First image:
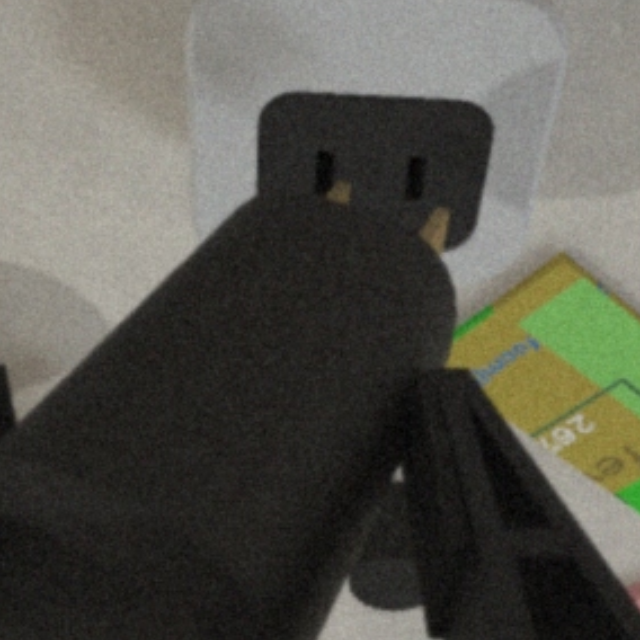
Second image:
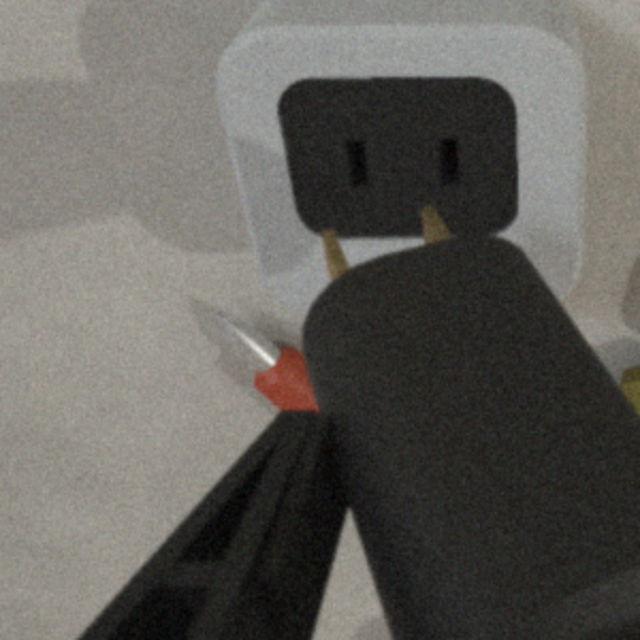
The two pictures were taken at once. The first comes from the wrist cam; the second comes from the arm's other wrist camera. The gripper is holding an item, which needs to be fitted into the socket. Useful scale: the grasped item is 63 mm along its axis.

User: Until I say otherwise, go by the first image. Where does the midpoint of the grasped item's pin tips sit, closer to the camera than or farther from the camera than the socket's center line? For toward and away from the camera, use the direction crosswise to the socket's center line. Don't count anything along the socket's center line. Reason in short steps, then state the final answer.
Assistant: The first image: tip at (391, 215), socket at (370, 176)
The second image: tip at (379, 236), socket at (403, 163)
Let g be the gap along the axis, d the offset away from the first image's camera, and s the offset to the right in the first image
s ≈ 2.3 mm
In the first image it looks 5.0 mm out along the axis: 0.55 g + 0.84 d - 0.01 s = 5.0
In the second image it looks 9.8 mm out along the axis: 0.49 g - 0.79 d + 0.37 s = 9.8
Solving: g = 13.6 mm, d = -2.9 mm
=> closer

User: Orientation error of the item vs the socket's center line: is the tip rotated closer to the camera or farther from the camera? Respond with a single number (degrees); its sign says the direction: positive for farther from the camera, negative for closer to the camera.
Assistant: 7

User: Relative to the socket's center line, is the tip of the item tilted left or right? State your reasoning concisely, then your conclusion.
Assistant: Tip at (391, 215)
50 mm back along its center line: (185, 505)
If it were straight, that would be at (426, 592)
The difference has a component of 234.5 px left
At about 12.65 px/mm, that's 234.5 / 12.65 = 18.5 mm
Its back end leans asin(18.5 / 50) = 22° that way, so its tip points right
=> right

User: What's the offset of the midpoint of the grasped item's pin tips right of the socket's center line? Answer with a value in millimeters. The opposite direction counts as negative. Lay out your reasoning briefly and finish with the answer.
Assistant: Tip at (391, 215), socket at (370, 176)
Gap along the axis ≈ 13.6 mm
Pushed straight in, it lands at (385, 157)
Its miss has a component of 17.1 px right
Scale that way ≈ 7.27 px/mm
Offset = 17.1 / 7.27 = 2.4 mm
=> 2.4
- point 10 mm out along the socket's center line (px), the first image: (372, 218)
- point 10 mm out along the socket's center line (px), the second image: (395, 200)
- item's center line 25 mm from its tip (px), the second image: (444, 365)
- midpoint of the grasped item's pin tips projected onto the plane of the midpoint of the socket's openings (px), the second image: (392, 183)
